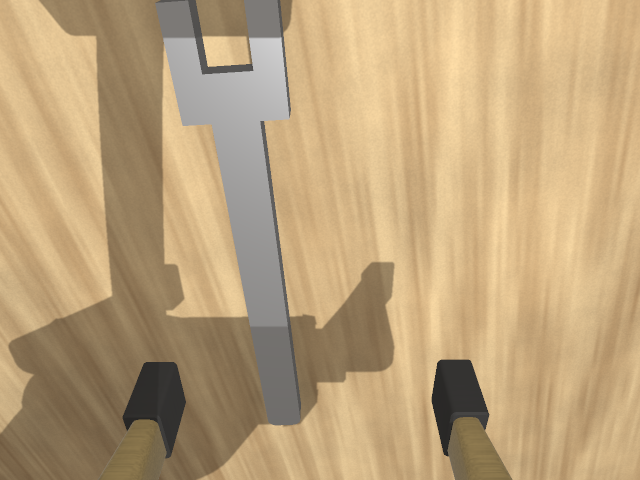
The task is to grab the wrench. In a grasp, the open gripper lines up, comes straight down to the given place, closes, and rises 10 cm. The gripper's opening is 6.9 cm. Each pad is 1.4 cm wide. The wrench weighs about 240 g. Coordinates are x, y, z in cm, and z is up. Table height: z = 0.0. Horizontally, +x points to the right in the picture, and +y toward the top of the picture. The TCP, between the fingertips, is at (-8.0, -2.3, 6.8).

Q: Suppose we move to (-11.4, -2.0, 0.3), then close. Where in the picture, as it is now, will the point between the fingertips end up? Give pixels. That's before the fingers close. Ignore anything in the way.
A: (224, 243)

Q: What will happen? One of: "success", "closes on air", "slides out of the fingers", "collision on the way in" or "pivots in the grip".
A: success

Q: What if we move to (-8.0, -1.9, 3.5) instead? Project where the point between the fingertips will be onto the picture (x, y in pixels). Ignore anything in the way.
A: (309, 294)
